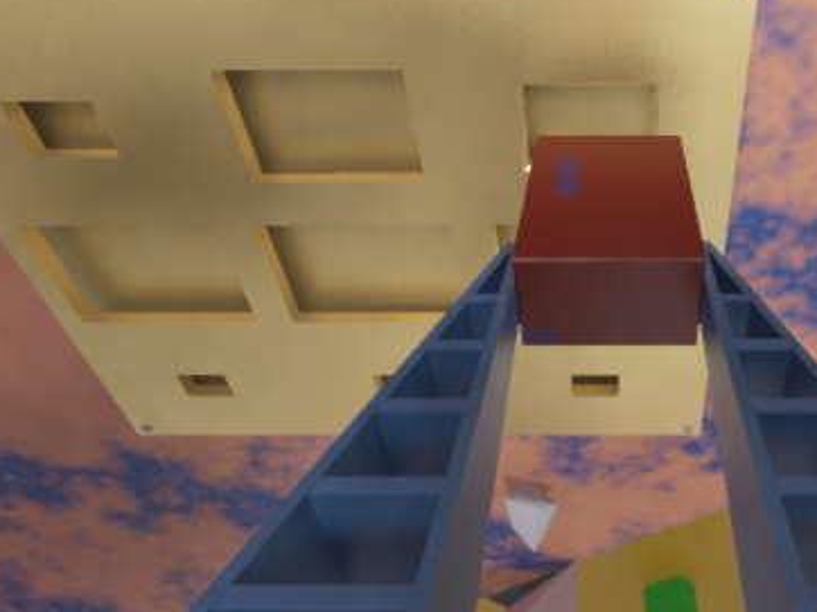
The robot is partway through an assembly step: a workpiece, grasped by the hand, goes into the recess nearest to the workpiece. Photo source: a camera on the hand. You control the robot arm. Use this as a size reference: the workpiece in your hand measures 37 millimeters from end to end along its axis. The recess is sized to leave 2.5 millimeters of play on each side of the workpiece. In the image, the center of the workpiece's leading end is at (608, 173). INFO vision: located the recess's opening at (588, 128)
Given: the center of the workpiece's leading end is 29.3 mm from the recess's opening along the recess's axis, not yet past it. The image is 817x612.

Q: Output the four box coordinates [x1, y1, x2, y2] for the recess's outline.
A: [520, 86, 655, 167]
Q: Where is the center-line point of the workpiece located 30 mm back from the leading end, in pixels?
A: (609, 274)
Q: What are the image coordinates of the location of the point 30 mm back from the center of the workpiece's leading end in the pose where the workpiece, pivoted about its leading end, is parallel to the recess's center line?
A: (609, 274)
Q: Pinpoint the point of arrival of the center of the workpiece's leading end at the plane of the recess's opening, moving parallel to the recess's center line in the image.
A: (608, 109)
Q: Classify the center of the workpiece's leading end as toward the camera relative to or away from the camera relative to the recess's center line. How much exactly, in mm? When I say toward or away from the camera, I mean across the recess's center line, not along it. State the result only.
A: Toward, 6.2 mm
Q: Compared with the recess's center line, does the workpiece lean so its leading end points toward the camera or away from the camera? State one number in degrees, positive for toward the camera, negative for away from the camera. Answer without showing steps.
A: 0
